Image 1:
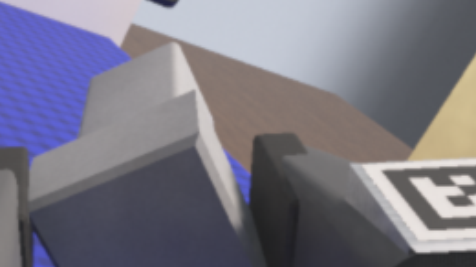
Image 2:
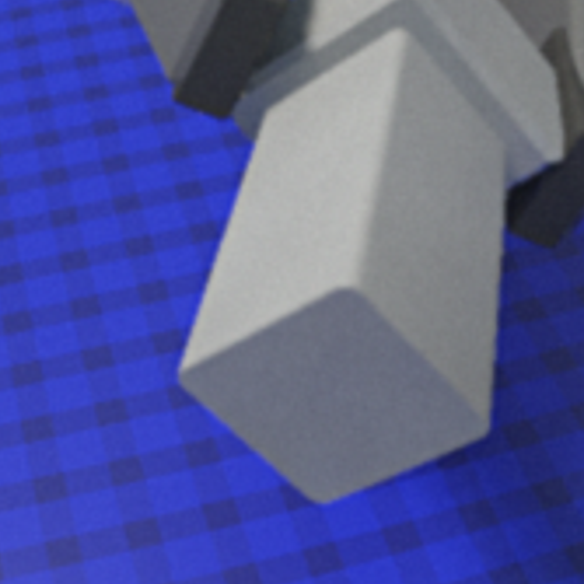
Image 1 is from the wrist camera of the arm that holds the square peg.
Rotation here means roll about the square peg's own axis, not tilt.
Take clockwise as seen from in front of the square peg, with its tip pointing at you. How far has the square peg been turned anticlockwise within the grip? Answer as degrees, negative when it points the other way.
-25
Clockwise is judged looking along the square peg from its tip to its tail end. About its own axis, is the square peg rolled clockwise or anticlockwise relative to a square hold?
Clockwise
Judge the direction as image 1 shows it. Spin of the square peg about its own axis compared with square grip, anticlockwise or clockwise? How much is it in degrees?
25 degrees anticlockwise
